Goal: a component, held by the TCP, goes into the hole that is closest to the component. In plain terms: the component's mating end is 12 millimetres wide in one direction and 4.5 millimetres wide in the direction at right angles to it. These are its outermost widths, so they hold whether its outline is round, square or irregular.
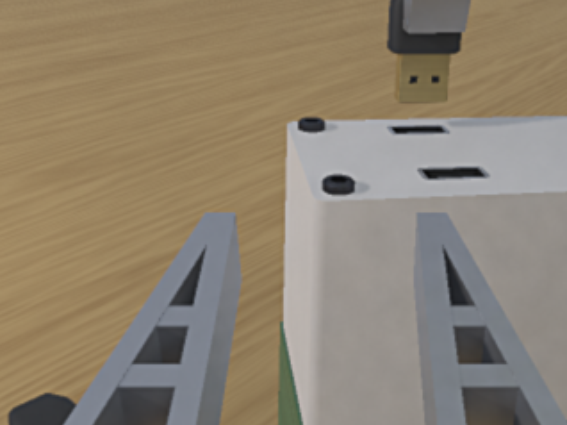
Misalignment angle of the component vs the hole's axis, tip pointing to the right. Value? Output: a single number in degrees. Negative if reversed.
0

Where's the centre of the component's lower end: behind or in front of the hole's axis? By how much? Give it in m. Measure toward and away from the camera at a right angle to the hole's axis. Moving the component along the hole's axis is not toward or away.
0.000 m
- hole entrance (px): [418, 129]
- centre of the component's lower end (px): [420, 100]
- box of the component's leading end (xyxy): [393, 97, 447, 103]
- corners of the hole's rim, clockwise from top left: [390, 127], [440, 125], [446, 132], [395, 133]
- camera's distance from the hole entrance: 20.7 cm
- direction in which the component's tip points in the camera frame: [-0.04, 0.97, 0.25]
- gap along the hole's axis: 0.007 m
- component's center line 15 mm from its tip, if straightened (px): [424, 38]
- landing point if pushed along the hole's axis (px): [418, 129]
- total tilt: 0°
